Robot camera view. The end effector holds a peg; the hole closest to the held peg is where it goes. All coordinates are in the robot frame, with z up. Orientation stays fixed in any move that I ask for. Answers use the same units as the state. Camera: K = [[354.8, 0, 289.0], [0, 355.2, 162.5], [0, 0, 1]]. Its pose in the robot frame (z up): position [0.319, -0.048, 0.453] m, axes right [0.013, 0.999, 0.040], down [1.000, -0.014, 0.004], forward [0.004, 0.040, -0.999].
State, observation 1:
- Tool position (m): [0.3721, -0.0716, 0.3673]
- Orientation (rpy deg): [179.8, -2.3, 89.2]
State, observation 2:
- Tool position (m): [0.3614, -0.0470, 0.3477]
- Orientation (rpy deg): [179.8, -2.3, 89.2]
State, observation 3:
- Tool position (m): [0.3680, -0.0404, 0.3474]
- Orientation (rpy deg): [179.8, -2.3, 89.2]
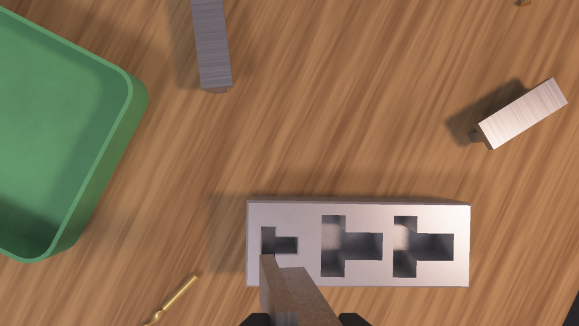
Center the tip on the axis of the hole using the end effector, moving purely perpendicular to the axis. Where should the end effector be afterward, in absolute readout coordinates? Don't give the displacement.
[0.3685, -0.0408, 0.3474]
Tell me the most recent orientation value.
[179.8, -2.3, 89.2]
